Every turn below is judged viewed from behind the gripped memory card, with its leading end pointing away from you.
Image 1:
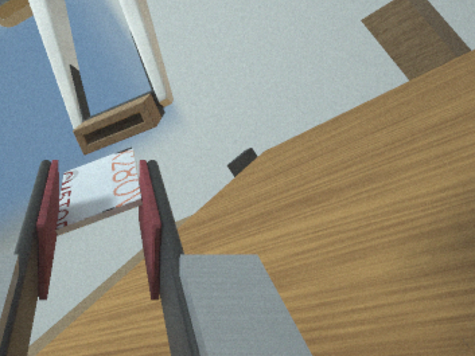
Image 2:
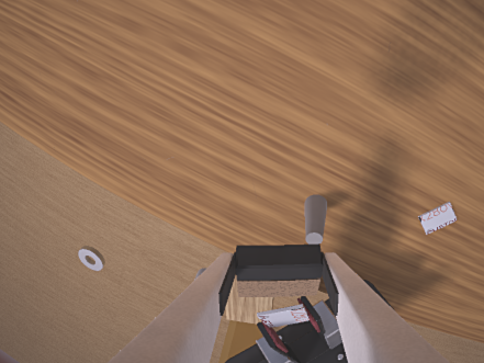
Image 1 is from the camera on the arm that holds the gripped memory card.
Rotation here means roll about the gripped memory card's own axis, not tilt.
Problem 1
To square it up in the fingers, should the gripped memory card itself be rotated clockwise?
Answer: yes
